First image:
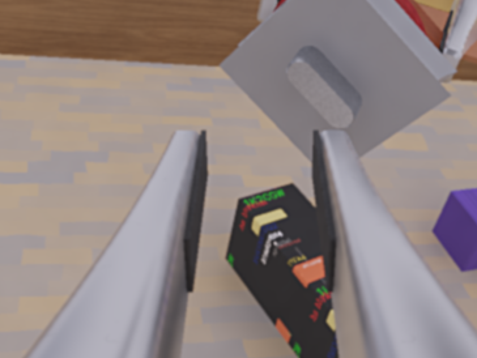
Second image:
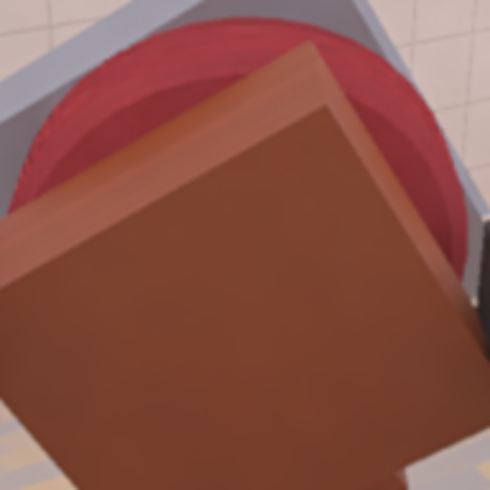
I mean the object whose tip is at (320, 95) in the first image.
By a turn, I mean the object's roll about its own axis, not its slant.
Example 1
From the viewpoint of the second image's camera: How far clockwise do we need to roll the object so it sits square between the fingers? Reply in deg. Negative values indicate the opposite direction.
32
